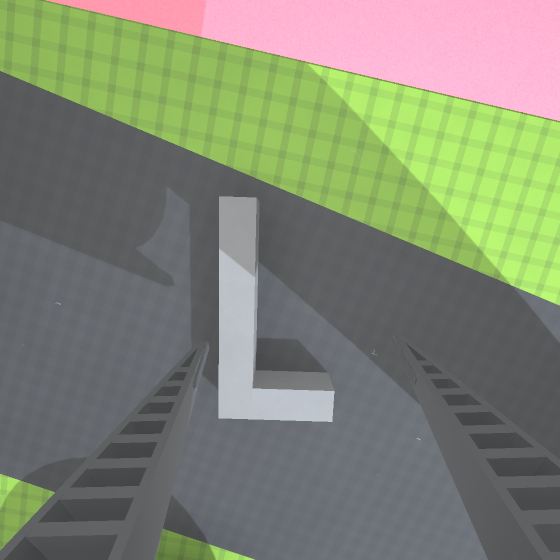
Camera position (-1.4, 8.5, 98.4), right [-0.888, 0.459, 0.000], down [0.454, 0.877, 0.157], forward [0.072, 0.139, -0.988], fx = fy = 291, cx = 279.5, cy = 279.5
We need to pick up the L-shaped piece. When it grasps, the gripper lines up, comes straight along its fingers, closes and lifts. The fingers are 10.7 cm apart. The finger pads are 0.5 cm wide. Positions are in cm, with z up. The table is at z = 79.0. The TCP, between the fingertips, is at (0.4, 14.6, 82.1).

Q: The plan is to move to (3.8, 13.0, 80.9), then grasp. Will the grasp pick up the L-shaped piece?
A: Yes.

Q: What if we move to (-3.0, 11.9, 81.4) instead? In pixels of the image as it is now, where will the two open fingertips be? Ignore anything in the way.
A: (239, 276) and (420, 271)

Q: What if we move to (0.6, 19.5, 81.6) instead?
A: (246, 409) and (417, 404)

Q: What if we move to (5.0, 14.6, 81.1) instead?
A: (149, 370) and (318, 365)

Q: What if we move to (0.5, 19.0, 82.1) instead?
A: (243, 406) and (420, 401)
